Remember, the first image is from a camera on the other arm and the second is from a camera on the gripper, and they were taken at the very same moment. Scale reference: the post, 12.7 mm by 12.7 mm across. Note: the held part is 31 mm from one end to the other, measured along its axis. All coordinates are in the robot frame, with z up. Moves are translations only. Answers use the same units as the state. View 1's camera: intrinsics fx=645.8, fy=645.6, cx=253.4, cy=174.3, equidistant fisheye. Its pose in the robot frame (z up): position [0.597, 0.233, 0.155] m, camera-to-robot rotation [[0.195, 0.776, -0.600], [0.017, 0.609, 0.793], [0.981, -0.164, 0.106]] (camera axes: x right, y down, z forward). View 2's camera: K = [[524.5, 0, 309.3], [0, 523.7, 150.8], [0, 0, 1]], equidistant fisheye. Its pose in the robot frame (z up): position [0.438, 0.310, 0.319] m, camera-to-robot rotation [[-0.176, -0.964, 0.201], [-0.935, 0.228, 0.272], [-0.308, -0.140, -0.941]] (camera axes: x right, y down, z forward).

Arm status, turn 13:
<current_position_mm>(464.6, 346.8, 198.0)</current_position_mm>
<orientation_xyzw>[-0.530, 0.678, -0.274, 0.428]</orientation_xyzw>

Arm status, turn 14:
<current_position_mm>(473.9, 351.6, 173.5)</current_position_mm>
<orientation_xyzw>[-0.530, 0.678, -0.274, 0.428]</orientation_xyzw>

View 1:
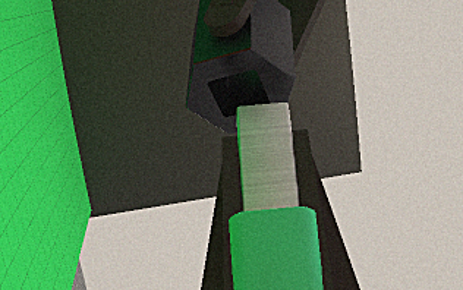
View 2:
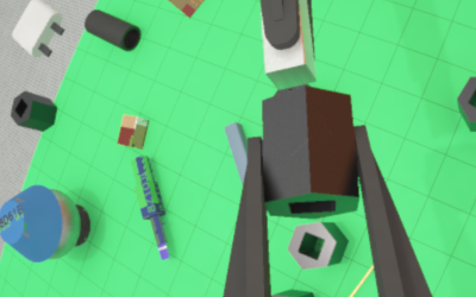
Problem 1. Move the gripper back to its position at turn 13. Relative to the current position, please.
(-9.3, -4.8, 24.5)
